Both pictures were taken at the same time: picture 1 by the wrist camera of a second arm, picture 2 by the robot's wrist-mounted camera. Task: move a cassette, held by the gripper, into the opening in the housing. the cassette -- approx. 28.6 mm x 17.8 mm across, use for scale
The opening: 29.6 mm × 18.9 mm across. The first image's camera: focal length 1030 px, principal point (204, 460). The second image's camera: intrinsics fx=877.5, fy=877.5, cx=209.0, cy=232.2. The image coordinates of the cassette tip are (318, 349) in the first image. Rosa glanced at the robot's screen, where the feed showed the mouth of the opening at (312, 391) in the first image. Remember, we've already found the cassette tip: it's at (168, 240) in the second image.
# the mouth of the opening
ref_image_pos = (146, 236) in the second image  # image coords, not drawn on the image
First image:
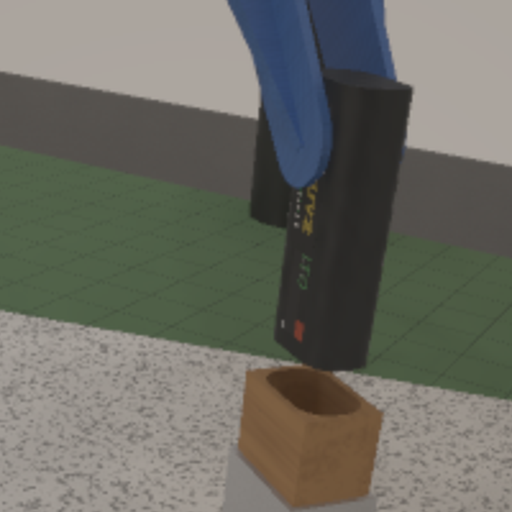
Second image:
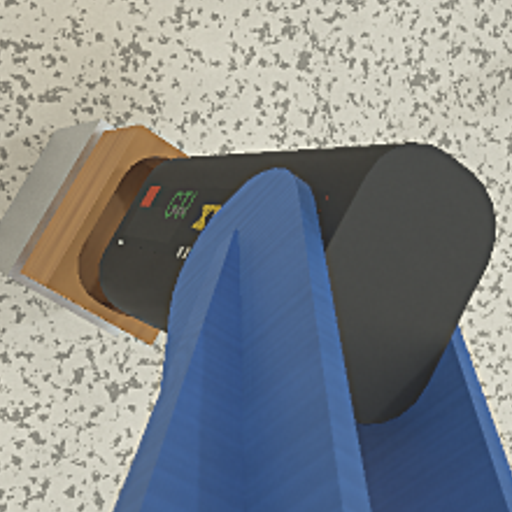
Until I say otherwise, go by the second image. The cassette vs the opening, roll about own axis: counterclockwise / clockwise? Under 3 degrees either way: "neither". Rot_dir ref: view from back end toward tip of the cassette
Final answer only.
neither
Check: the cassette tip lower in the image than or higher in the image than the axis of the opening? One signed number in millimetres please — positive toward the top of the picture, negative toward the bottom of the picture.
0.0
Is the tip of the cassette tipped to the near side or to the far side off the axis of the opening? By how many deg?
0 degrees
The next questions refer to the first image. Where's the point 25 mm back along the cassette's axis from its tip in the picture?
(332, 256)
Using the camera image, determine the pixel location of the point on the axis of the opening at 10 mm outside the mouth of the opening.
(317, 356)
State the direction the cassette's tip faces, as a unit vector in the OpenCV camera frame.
[-0.08, 0.88, 0.47]
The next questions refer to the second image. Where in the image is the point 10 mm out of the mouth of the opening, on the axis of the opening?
(164, 239)
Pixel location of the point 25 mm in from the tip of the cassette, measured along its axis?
(227, 251)
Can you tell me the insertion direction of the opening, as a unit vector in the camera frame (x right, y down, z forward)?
[-0.39, -0.06, 0.92]
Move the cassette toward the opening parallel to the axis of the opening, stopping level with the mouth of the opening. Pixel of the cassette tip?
(146, 236)
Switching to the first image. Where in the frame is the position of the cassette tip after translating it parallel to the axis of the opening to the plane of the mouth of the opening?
(312, 391)
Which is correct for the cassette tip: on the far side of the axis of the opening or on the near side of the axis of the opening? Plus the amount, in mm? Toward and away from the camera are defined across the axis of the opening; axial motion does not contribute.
0.0 mm
